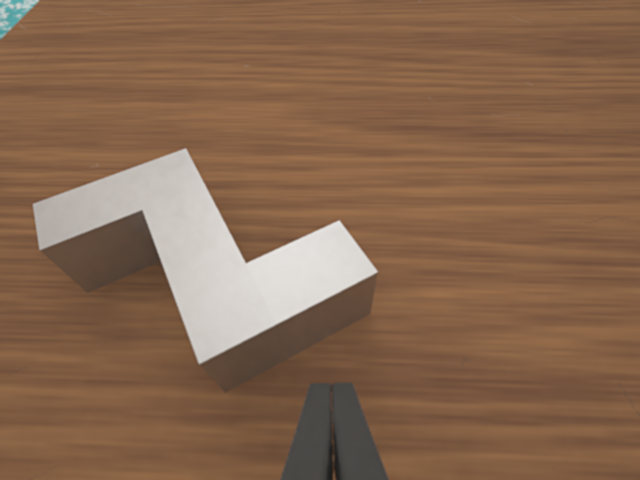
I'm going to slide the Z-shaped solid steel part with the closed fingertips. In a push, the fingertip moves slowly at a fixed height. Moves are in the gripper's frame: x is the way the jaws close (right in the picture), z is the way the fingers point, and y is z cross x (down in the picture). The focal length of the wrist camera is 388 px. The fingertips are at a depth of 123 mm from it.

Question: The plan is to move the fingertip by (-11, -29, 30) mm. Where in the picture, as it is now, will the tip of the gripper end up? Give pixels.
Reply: (300, 292)

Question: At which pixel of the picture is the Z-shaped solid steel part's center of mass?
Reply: (203, 259)

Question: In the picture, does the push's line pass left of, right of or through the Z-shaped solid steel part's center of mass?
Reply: Right of it

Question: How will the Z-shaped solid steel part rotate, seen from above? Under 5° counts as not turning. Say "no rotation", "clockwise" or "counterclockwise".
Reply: counterclockwise
